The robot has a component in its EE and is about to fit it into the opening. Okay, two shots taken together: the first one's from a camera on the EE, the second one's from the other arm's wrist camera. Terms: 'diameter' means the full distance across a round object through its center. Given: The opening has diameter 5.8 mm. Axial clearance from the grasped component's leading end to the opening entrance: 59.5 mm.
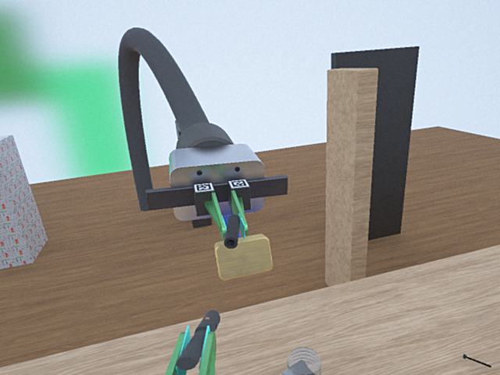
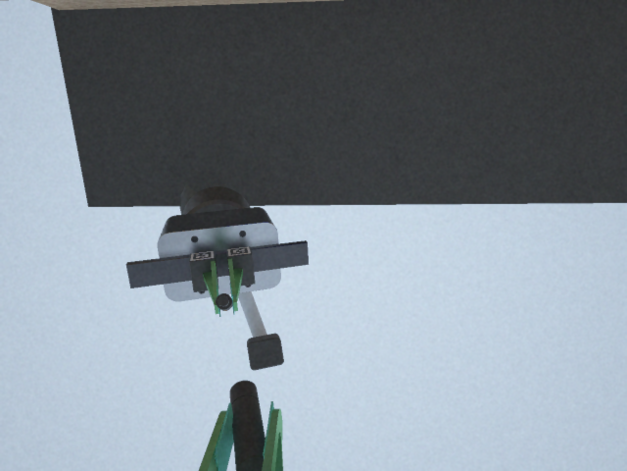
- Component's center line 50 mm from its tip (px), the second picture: (226, 305)
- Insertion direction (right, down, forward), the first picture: [0.03, -0.40, 0.91]
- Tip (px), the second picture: (223, 300)

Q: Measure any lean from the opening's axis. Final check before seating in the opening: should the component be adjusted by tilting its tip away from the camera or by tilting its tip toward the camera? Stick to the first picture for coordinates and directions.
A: It should be adjusted by tilting its tip 31° toward the camera.

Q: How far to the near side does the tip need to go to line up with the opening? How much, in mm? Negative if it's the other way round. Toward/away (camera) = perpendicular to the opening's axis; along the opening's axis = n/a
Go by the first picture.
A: 5.0

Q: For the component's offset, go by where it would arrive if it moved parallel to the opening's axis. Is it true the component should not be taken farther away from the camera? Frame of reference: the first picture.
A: Yes
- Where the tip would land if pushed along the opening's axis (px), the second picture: (230, 383)

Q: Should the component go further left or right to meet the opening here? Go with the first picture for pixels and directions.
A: right

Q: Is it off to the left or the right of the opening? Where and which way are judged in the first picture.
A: left
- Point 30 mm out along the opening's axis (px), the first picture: (226, 271)

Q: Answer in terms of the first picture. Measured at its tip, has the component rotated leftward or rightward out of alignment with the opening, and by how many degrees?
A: Rightward, 6°

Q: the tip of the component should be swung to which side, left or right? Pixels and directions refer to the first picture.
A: left
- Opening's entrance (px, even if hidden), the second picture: (243, 391)
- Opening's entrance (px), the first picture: (230, 243)
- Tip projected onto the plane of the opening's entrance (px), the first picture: (225, 248)
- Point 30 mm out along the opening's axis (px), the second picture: (237, 342)
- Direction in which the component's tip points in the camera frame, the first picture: [0.04, 0.13, 0.99]
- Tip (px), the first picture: (214, 315)

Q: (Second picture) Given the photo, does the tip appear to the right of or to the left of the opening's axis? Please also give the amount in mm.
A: Left, 3.9 mm

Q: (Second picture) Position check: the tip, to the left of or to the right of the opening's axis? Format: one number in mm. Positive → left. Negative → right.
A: 3.9
